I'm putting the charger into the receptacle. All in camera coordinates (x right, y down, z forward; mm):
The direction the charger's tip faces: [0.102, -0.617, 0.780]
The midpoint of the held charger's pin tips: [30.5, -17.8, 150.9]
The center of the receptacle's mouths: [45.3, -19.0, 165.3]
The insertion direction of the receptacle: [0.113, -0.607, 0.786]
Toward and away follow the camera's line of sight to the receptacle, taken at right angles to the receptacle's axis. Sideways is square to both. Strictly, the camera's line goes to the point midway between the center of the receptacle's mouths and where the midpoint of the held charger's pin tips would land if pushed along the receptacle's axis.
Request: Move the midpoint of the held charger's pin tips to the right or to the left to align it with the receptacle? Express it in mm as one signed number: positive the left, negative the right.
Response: -10.8
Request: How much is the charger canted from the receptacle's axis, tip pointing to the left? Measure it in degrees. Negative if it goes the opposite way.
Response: 0
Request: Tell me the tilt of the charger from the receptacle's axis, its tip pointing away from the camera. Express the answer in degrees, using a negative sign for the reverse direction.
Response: -1
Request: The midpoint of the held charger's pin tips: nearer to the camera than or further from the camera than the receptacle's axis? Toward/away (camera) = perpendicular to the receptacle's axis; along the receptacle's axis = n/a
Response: nearer
